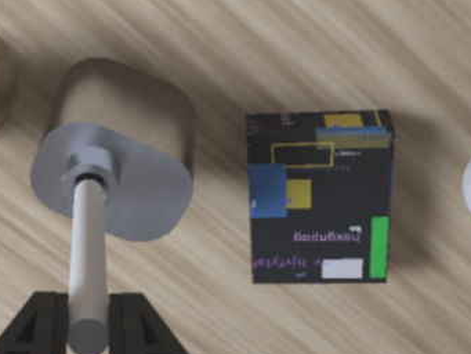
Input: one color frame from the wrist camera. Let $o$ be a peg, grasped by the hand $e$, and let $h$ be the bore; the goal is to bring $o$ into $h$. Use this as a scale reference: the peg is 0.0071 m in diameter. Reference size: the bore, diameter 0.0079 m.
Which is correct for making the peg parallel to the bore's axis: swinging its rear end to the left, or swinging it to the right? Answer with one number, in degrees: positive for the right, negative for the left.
-4
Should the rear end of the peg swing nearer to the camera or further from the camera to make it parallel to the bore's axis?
Further
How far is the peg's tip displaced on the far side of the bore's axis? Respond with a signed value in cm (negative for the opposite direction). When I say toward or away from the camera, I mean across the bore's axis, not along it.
0.0
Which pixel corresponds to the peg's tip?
(89, 193)
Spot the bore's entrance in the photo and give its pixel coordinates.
(90, 187)
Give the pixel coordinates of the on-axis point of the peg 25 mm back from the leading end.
(88, 228)
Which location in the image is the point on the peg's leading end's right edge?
(102, 195)
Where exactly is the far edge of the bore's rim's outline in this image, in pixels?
(87, 199)
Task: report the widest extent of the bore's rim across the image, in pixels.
31
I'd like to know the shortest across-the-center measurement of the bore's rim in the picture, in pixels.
25
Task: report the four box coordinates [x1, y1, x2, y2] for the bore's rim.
[74, 174, 105, 200]
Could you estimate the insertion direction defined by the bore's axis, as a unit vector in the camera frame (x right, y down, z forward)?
[0.10, -0.47, 0.87]
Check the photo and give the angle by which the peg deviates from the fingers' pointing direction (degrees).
0
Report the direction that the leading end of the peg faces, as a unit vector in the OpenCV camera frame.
[-0.03, -0.19, 0.98]
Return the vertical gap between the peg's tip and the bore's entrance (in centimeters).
0.2
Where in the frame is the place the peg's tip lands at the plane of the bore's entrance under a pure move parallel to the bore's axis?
(90, 187)
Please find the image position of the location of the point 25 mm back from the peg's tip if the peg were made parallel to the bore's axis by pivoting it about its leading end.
(75, 257)
